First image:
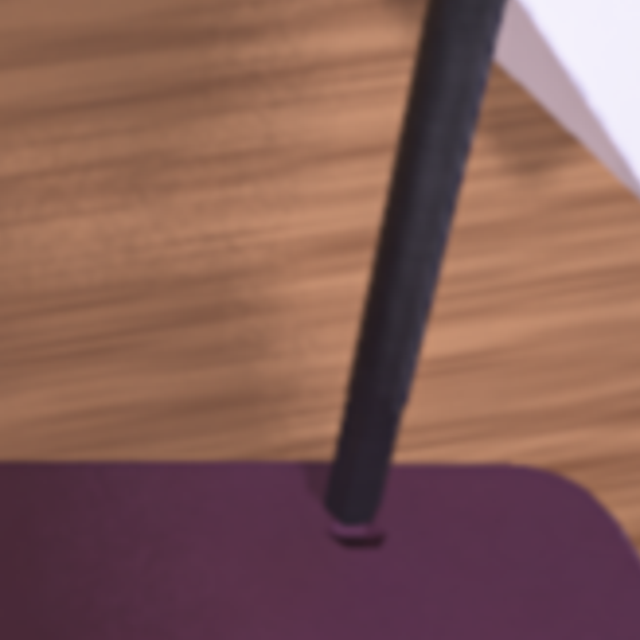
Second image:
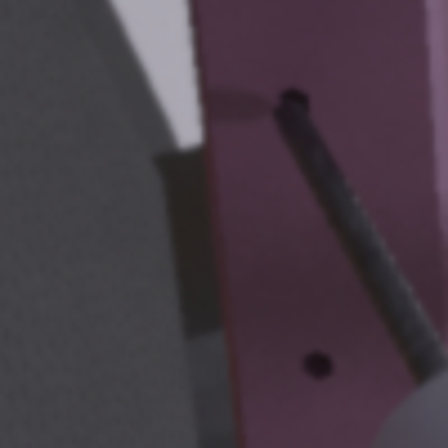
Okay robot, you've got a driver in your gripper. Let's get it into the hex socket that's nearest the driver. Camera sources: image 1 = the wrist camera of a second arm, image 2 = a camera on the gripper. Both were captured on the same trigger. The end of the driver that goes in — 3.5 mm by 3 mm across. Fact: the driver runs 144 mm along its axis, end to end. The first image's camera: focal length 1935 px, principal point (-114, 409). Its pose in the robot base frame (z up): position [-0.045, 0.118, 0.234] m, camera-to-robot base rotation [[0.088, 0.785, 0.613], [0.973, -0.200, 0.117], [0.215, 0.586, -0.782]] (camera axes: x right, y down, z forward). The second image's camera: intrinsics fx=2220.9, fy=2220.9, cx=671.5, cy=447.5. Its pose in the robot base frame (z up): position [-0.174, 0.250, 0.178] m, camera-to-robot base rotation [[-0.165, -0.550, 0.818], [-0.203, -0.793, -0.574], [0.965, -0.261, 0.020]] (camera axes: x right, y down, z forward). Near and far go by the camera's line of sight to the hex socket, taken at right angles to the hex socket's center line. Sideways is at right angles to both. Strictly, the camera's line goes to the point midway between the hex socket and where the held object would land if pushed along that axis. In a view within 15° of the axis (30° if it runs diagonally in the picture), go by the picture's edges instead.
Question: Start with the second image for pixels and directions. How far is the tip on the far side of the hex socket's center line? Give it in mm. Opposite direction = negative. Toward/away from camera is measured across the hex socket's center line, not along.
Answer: 0.5

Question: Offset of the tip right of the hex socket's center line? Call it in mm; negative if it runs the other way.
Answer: -0.1

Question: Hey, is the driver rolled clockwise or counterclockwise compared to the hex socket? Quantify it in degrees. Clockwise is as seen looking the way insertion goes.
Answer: Hard to tell from this view: probably between 6° clockwise and 23° counterclockwise. A closer look or another angle would help.

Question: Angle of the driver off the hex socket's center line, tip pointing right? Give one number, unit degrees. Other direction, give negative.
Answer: -19

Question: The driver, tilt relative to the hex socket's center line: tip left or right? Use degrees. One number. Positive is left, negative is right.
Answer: 19
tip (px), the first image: (351, 508)
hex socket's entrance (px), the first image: (356, 533)
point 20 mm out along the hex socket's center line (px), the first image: (402, 220)
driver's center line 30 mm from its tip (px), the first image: (441, 111)
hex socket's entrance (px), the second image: (293, 104)
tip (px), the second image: (288, 113)
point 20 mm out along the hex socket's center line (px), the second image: (261, 178)
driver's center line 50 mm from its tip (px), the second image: (413, 336)
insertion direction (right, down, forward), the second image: [0.00, -0.48, 0.88]
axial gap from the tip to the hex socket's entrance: 1.6 mm
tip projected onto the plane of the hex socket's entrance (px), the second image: (290, 108)
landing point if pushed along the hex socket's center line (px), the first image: (348, 530)
